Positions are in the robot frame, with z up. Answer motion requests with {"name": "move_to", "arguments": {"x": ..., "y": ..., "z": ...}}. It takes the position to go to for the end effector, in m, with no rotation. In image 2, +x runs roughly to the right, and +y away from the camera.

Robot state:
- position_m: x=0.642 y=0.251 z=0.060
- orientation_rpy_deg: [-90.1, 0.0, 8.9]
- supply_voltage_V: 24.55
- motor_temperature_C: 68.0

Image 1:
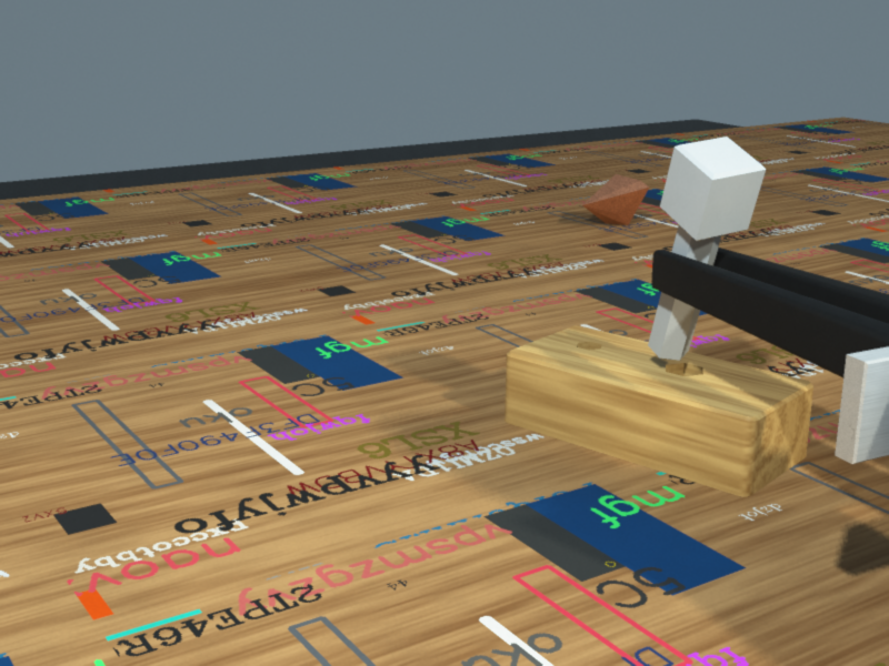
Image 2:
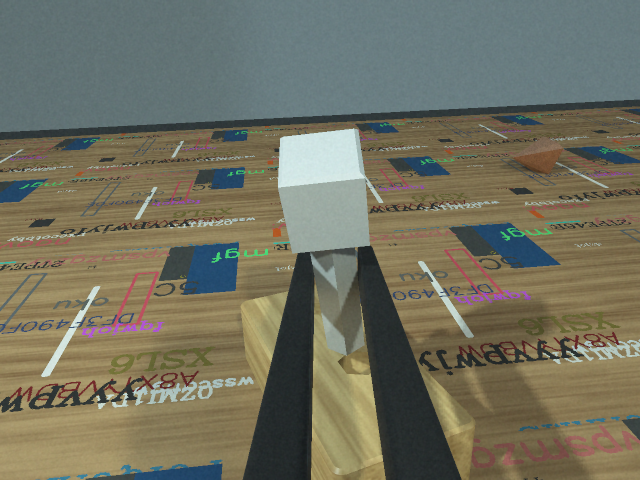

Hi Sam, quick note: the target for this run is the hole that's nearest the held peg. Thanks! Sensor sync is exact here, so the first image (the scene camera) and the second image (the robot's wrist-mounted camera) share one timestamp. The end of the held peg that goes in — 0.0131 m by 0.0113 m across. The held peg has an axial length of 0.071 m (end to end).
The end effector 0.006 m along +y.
{"name": "move_to", "arguments": {"x": 0.642, "y": 0.257, "z": 0.060}}

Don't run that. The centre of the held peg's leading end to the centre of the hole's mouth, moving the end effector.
{"name": "move_to", "arguments": {"x": 0.646, "y": 0.248, "z": 0.054}}
